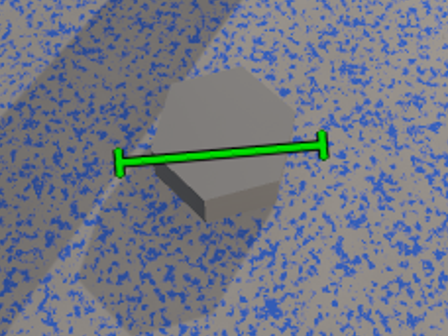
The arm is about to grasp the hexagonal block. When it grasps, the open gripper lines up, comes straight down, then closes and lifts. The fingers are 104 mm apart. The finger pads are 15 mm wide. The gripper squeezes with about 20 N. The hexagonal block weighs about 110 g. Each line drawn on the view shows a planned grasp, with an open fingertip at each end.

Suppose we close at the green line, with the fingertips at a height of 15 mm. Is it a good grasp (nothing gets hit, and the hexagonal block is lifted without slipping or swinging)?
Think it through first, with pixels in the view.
Open fingertips: [119, 162] and [322, 145]
Way in: clear.
The fingers overlap it by 19 mm from their tips.
Width at the pads: 71 mm
Once gripped, the pads press on it about 10° from head-on.
Weight: about 110 g
Center of mass: [223, 144], 5 mm horizontally from the middle of where it's gripped
The pads can hold that.
Answer: Yes.
